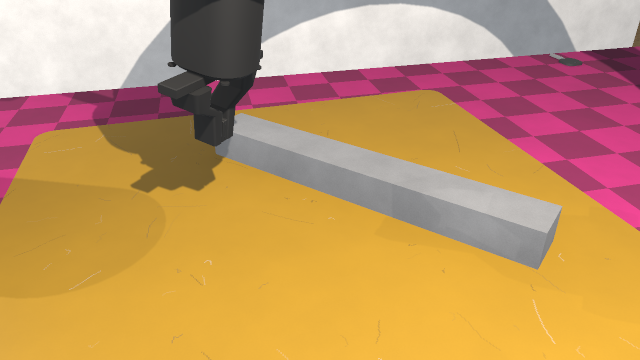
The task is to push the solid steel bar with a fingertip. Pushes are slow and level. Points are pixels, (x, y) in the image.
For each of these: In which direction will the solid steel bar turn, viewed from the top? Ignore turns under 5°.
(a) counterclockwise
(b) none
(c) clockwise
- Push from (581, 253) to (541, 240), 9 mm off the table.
b
